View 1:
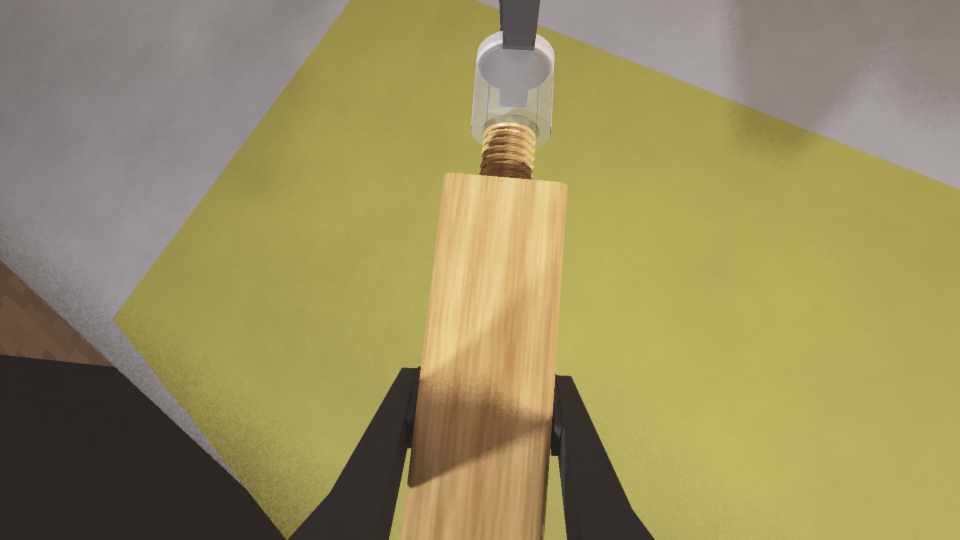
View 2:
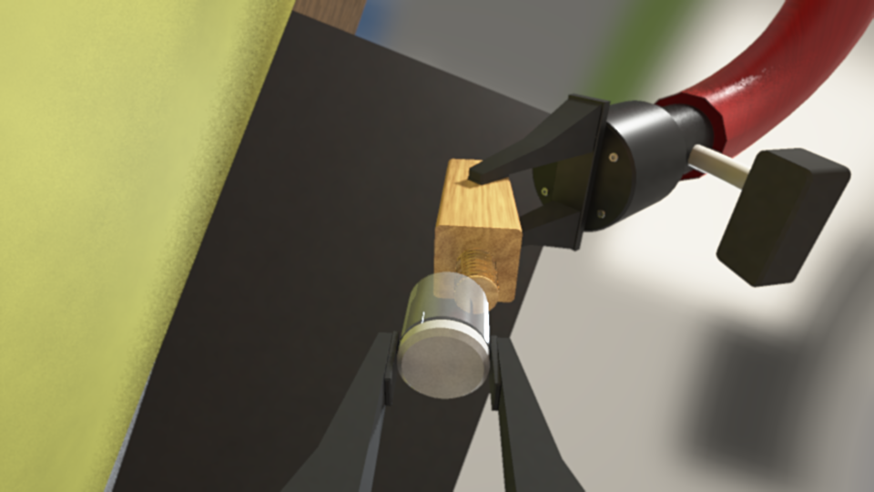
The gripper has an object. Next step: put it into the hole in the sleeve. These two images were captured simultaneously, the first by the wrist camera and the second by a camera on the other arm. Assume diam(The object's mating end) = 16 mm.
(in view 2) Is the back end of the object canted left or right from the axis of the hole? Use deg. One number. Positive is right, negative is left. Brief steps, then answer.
Tip at (476, 296)
50 mm back along its center line: (475, 234)
If it were straight, that would be at (476, 231)
The difference has a component of 0.2 px left
At about 2.28 px/mm, that's 0.2 / 2.28 = 0.1 mm
Its back end leans asin(0.1 / 50) = 0° that way
So: 0

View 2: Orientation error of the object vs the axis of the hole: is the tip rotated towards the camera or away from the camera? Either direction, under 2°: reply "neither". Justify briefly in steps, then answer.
Tip at (476, 296)
50 mm back along its center line: (475, 234)
If it were straight, that would be at (476, 231)
The difference has a component of 2.7 px away from the camera
At about 2.03 px/mm, that's 2.7 / 2.03 = 1.3 mm
Its back end leans asin(1.3 / 50) = 1° that way, so its tip points towards the camera
So: neither
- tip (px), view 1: (509, 135)
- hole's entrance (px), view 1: (510, 131)
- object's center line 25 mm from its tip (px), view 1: (502, 212)
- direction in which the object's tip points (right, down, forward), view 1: [0.10, -0.96, 0.26]
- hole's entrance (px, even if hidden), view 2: (448, 305)
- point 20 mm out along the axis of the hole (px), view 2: (450, 273)
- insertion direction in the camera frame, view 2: [-0.07, 0.49, -0.87]
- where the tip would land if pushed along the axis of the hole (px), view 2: (476, 308)
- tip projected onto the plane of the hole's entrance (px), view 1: (511, 114)
